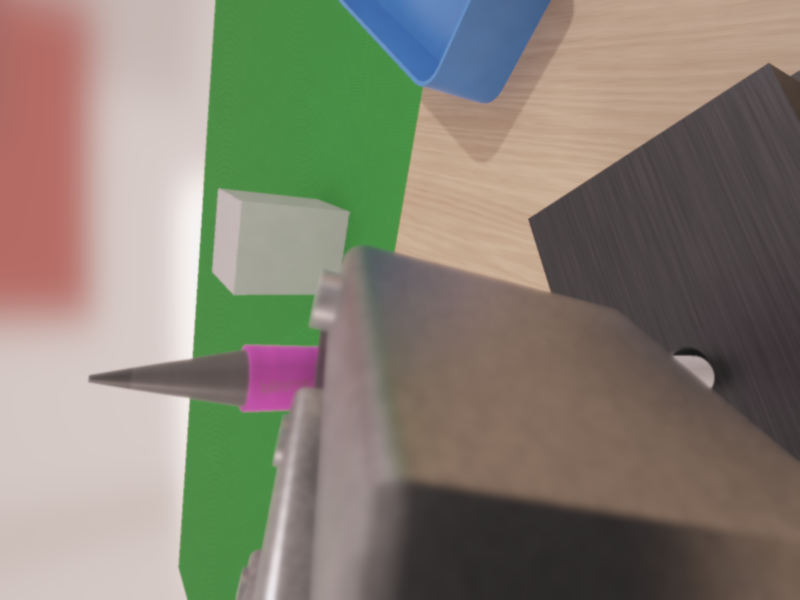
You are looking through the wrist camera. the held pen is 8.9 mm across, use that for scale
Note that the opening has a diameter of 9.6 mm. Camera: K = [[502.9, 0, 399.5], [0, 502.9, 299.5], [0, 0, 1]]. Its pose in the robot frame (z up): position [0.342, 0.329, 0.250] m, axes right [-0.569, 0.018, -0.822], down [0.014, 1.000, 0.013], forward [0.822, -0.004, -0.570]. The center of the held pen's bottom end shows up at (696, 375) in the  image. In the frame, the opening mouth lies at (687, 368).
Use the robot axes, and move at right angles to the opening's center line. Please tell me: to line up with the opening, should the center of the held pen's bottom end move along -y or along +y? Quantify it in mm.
1 mm -y
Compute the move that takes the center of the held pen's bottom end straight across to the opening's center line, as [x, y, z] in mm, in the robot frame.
[3.9, -0.8, 0.0]
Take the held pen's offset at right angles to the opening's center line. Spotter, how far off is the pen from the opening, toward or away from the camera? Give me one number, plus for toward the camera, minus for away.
+4 mm
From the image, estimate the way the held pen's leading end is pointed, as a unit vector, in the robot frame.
[-0.11, 0.08, -0.99]
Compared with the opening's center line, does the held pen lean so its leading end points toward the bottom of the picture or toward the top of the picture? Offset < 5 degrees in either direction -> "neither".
Down
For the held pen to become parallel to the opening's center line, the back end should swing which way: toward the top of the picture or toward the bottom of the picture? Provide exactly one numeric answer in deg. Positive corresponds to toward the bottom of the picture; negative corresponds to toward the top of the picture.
6
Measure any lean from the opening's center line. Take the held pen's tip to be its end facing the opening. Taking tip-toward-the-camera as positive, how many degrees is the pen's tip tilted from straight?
5 degrees
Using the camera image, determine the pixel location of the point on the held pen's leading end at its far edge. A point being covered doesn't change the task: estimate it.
(682, 378)
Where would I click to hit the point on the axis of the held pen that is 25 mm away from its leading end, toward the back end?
(623, 376)
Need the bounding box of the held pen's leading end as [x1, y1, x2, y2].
[682, 360, 711, 390]
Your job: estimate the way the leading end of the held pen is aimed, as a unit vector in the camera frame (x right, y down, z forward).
[0.88, 0.07, 0.47]
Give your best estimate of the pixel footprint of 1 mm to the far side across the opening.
4.2
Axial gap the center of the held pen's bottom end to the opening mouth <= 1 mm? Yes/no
No
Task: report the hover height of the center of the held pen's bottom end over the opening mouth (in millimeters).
4
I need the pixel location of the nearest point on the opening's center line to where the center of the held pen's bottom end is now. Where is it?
(679, 370)
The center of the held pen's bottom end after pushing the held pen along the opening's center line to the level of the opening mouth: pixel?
(705, 374)
